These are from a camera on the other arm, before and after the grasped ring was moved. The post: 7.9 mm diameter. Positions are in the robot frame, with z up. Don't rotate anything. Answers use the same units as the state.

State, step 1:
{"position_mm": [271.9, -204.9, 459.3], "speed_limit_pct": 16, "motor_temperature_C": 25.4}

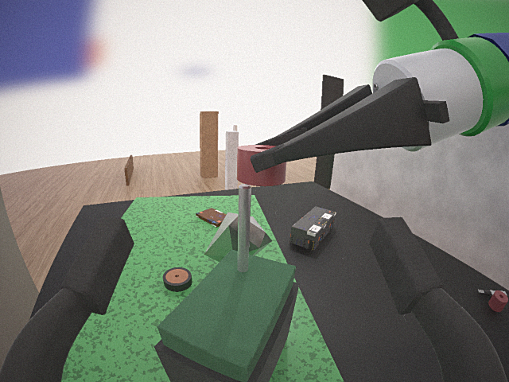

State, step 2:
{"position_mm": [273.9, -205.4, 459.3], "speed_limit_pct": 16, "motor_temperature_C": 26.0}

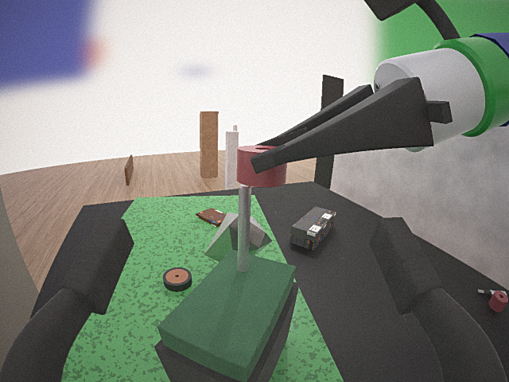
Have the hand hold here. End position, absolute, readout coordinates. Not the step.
[273.9, -205.4, 459.3]
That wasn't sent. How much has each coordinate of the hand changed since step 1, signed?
[2.0, -0.5, 0.0]
